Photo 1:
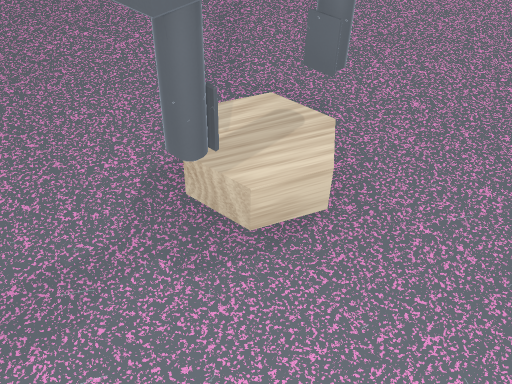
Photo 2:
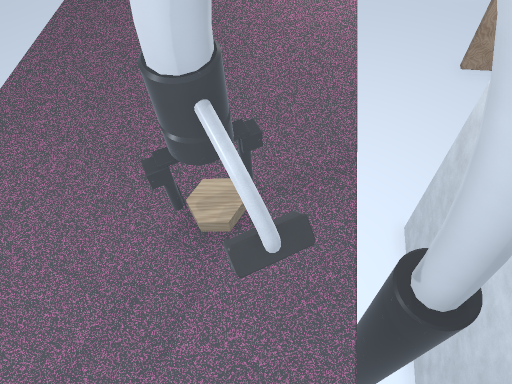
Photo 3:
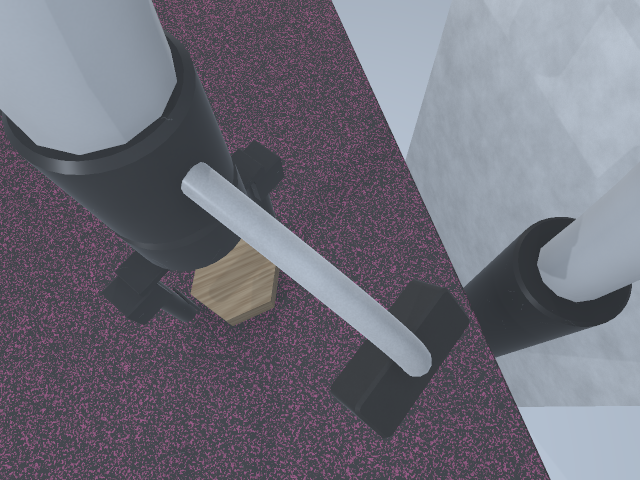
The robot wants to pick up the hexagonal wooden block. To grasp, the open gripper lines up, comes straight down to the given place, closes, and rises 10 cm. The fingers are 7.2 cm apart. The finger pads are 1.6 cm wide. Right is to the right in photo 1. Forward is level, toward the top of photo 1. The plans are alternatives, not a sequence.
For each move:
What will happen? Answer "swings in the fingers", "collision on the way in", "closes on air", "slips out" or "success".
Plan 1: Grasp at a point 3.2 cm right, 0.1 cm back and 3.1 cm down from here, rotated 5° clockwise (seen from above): collision on the way in
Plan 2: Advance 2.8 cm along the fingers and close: success
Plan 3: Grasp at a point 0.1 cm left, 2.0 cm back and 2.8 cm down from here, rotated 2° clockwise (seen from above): collision on the way in
